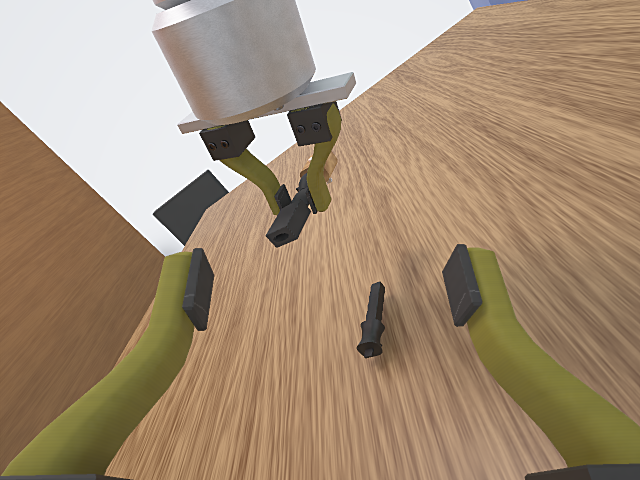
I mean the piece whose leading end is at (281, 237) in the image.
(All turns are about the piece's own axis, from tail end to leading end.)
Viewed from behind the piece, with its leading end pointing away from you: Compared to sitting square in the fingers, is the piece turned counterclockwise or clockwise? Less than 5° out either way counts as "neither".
clockwise
